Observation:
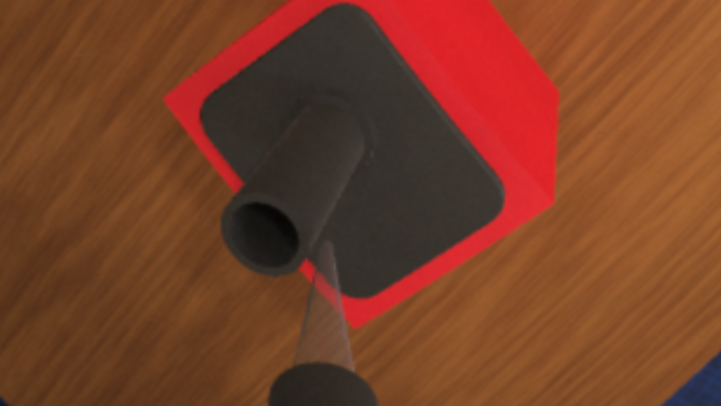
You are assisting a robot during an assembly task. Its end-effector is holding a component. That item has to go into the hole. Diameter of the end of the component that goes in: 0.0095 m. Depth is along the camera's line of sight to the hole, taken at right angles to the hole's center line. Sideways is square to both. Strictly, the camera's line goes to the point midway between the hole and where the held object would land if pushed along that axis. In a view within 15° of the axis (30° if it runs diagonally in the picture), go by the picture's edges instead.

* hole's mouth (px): [264, 235]
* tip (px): [326, 245]
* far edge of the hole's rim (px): [250, 260]
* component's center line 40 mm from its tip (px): [323, 374]
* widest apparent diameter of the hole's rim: 75 px
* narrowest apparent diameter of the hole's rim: 58 px
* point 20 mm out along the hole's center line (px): [228, 291]

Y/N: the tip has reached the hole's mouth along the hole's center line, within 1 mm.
yes
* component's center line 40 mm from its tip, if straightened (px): [261, 376]
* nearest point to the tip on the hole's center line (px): [263, 236]
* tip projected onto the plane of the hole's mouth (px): [327, 244]

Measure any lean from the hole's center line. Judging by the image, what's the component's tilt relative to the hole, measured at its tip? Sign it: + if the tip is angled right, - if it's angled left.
-10°

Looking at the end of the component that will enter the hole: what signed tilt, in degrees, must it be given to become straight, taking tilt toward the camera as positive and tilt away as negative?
8°

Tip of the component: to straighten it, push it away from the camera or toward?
Toward
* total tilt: 12 deg
